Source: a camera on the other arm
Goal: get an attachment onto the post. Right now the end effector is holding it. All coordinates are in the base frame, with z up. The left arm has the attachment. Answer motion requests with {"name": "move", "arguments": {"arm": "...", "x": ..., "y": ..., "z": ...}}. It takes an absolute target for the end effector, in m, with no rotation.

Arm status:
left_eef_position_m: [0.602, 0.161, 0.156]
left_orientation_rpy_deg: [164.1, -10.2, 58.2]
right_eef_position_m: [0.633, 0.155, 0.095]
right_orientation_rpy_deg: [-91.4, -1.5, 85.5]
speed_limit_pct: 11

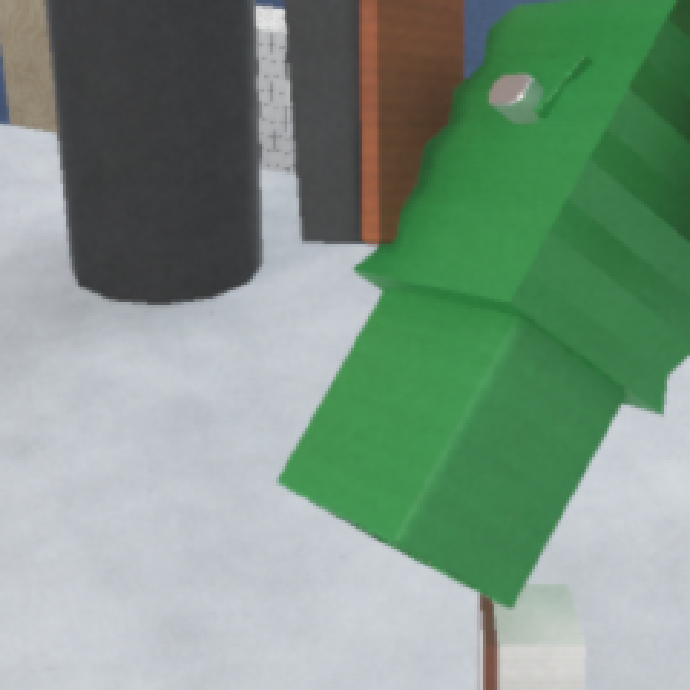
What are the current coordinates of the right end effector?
[0.633, 0.155, 0.095]
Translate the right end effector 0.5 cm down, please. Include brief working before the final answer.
Now at [0.633, 0.155, 0.095]
Move by [0.000, 0.000, -0.005]
x: 0.633 + 0.000 = 0.633
y: 0.155 + 0.000 = 0.155
z: 0.095 - 0.005 = 0.090
=> {"name": "move", "arguments": {"arm": "right", "x": 0.633, "y": 0.155, "z": 0.090}}
